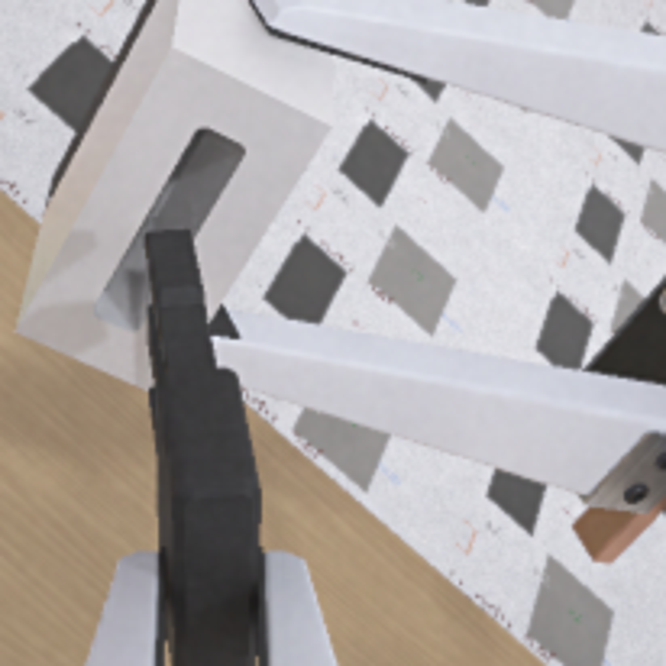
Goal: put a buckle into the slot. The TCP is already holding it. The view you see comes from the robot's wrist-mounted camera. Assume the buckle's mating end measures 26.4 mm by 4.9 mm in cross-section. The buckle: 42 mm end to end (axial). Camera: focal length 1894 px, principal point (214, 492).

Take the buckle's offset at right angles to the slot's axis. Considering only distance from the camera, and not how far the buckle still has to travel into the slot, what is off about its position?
It is too far from the camera
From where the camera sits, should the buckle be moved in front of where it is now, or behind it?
in front
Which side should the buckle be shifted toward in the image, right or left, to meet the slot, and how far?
Left, 2 mm
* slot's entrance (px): (166, 233)
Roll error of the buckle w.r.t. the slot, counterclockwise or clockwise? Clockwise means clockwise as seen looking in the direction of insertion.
counterclockwise
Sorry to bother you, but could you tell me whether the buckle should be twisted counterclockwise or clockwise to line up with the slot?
Clockwise
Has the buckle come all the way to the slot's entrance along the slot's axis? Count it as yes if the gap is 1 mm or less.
no
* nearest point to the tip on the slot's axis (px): (160, 273)
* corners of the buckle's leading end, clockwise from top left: (144, 231), (191, 228), (192, 400), (148, 403)
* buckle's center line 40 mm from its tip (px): (215, 593)
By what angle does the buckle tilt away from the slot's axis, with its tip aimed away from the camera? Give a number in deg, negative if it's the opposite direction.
-3.8
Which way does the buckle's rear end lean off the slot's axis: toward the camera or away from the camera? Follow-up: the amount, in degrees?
away, 3.8°
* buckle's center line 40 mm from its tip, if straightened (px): (136, 567)
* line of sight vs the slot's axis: 32.1°
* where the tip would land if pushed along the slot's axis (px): (174, 279)
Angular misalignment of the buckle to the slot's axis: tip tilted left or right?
left
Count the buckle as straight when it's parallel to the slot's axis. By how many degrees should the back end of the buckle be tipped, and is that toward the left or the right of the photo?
10.9°, toward the left.
